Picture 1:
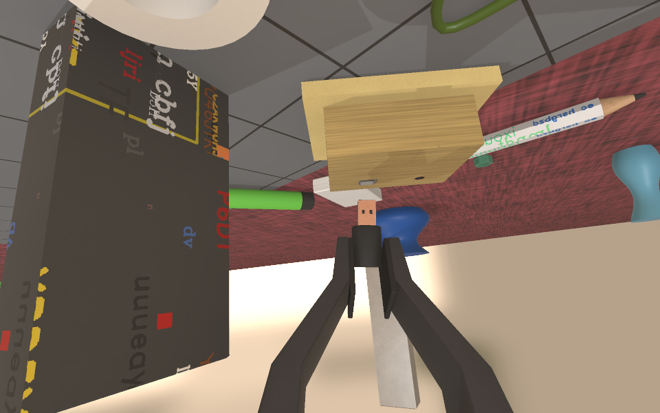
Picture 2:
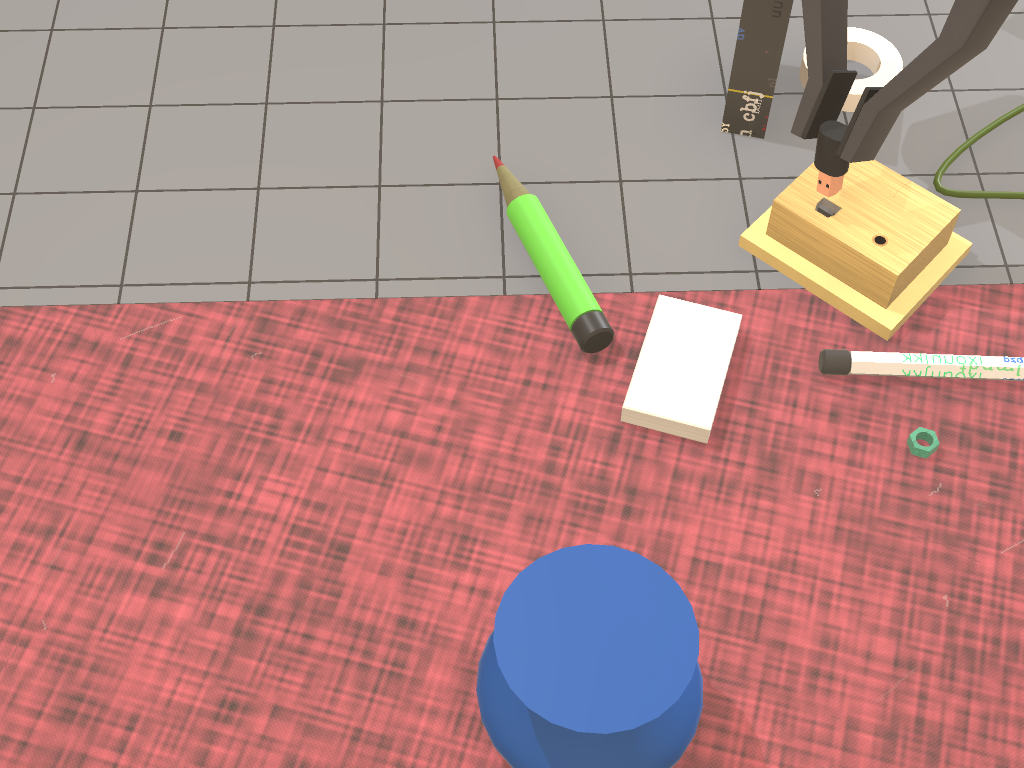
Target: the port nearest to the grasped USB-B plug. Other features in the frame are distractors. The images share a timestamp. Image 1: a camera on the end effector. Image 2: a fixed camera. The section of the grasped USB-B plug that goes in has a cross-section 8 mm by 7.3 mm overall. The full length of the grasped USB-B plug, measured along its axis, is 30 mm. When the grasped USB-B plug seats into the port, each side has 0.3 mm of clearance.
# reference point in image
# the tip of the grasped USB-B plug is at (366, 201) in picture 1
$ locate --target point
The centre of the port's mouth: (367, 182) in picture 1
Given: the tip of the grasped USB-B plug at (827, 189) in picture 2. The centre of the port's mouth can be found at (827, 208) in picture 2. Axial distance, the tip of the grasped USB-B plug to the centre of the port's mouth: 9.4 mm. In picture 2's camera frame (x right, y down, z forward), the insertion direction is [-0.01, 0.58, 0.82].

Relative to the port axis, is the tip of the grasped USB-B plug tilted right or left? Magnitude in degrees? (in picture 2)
5° right
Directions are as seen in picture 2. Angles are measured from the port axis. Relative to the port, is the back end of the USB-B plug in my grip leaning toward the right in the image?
No
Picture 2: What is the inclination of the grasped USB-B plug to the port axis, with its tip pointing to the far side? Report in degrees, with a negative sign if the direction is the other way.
-2
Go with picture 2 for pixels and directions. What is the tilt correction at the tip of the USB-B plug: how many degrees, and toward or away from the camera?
2° away from the camera
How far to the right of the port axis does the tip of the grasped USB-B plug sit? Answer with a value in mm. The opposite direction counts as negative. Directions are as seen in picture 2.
-1.7
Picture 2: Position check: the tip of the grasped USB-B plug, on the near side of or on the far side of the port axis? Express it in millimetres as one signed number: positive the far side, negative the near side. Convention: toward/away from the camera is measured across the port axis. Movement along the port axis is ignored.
+0.7
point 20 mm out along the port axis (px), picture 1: (372, 223)
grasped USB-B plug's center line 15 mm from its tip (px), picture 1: (366, 233)
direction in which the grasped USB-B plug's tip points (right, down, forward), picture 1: [0.02, -0.97, 0.24]
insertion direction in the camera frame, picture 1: [-0.08, -0.97, 0.24]
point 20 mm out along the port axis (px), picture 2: (836, 172)
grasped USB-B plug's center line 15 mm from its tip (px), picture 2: (832, 160)
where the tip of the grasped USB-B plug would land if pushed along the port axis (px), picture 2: (823, 206)
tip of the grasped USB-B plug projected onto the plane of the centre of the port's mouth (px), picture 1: (363, 182)
